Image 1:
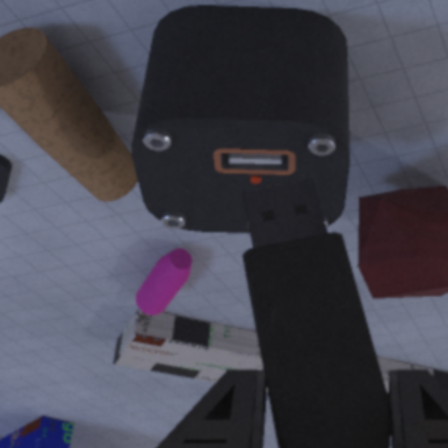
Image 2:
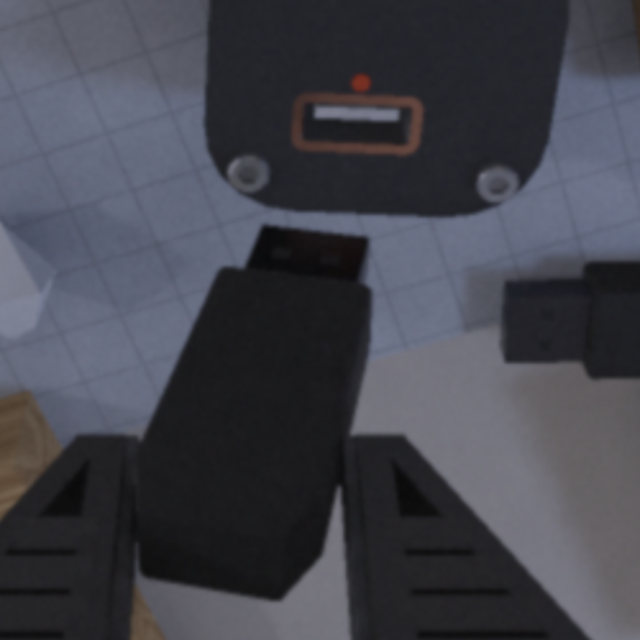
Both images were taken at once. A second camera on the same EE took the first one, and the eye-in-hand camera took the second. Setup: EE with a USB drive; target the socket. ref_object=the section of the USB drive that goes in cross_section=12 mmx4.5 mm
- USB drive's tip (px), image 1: [278, 191]
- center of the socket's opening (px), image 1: [254, 161]
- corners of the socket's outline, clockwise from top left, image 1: [219, 152], [289, 154], [288, 170], [221, 169]
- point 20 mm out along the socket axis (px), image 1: [248, 255]
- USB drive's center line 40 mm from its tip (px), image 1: [333, 427]
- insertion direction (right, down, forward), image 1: [0.00, -0.79, 0.61]
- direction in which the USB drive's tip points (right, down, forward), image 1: [-0.23, -0.78, 0.59]
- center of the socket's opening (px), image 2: [356, 123]
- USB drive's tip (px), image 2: [315, 246]
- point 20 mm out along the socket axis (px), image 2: [373, 213]
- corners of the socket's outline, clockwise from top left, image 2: [303, 101], [413, 106], [408, 145], [300, 141]
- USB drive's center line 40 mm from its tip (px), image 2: [229, 500]
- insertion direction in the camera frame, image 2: [0.00, -0.42, 0.91]
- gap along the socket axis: 13 mm
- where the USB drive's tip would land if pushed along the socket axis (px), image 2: [309, 188]
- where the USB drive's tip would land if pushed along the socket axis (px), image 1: [281, 132]

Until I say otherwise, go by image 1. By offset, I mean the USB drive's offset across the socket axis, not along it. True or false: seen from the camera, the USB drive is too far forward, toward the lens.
True

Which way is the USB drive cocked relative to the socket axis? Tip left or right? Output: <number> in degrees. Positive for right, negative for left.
-13

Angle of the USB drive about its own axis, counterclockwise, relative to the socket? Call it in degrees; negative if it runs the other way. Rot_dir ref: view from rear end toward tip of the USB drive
3

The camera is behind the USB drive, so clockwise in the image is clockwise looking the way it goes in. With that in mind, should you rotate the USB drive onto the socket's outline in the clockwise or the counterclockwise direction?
Rotate it in the clockwise direction.
